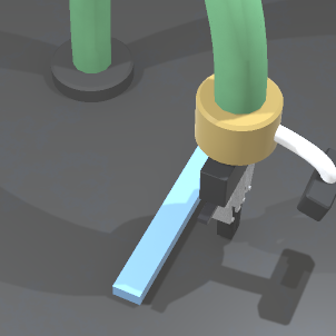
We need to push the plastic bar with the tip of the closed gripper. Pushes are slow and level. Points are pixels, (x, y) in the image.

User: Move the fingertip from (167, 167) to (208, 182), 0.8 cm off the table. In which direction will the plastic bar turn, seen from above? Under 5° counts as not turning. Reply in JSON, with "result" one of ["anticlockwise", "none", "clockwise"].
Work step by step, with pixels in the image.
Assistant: In the image, it goes mostly right.
The center of mass is at (175, 211).
The push's line passes above the center of mass.
Pushing right, above the center of mass, turns it clockwise.
Answer: {"result": "clockwise"}
